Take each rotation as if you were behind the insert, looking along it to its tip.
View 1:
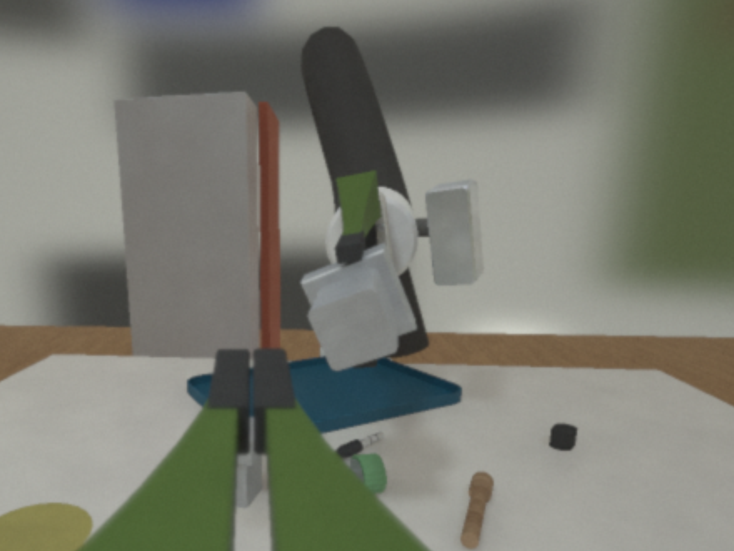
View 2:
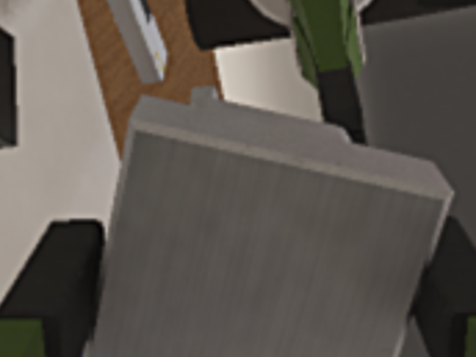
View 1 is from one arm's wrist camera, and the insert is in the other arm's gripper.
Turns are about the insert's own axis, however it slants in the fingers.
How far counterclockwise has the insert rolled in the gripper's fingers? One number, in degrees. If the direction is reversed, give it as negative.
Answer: -14

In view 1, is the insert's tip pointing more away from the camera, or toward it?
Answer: Toward

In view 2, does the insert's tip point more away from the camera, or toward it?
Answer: Away
